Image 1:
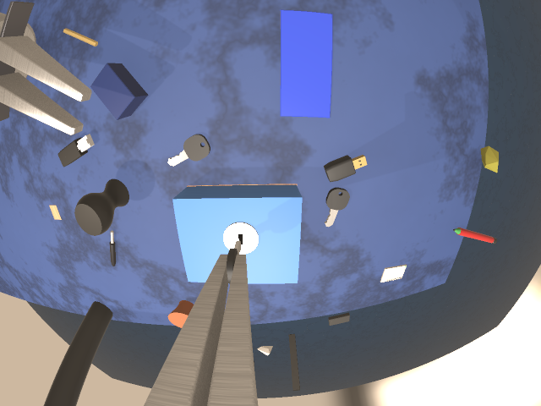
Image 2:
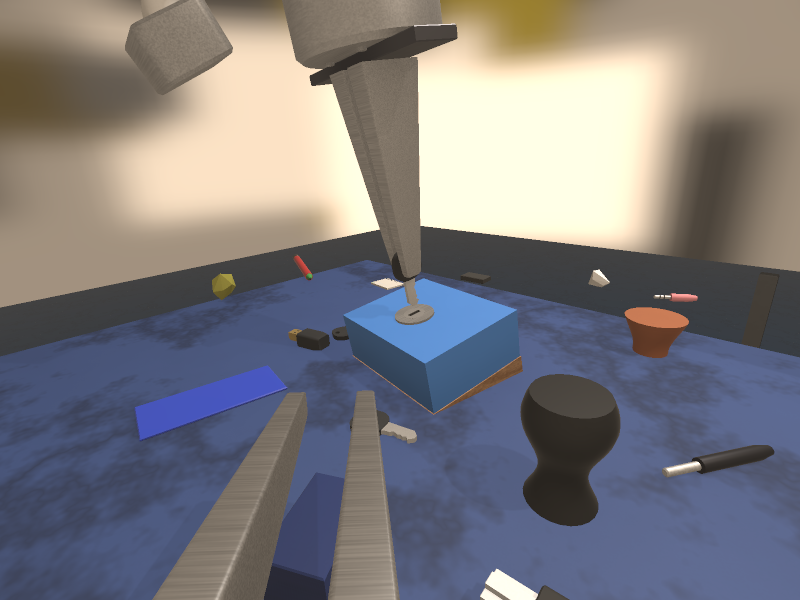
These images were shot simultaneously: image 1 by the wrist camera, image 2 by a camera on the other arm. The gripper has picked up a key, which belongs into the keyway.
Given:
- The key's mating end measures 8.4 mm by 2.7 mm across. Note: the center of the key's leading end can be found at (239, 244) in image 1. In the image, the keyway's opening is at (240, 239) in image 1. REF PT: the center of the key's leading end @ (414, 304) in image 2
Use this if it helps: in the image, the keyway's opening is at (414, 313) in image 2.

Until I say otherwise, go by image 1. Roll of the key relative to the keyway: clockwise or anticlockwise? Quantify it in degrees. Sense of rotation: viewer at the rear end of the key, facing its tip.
0°

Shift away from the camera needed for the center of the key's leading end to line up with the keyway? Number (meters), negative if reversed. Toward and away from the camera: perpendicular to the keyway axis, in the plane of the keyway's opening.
-0.0009
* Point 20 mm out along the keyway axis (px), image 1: (237, 253)
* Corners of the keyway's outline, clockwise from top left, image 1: (238, 233), (242, 233), (243, 244), (239, 244)
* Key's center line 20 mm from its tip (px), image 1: (235, 258)
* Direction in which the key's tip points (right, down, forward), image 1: [0.01, -0.30, 0.95]
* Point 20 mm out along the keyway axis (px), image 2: (409, 286)
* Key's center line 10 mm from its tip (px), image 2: (411, 291)
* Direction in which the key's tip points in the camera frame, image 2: [0.18, 0.88, 0.44]
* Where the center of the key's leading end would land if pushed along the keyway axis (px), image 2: (415, 312)
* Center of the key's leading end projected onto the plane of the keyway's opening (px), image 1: (240, 240)

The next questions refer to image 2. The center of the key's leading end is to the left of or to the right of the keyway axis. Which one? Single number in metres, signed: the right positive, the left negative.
0.0010

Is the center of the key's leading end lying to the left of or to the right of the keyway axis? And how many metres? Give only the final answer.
Right, 0.0010 m
